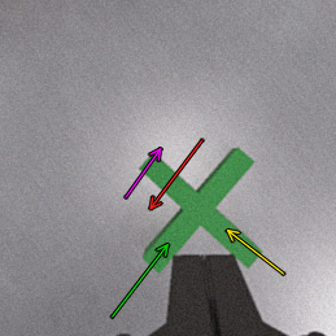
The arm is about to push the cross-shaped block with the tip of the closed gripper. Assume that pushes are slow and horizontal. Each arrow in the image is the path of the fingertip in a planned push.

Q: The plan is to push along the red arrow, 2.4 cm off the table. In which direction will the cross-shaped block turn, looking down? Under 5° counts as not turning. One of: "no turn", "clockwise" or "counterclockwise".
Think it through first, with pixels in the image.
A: The push goes from (202, 140) to (150, 208).
In the image, it goes mostly down.
The center of mass is at (198, 206).
The push's line passes left of the center of mass.
Pushing down, left of the center of mass, turns it counterclockwise.
Answer: counterclockwise
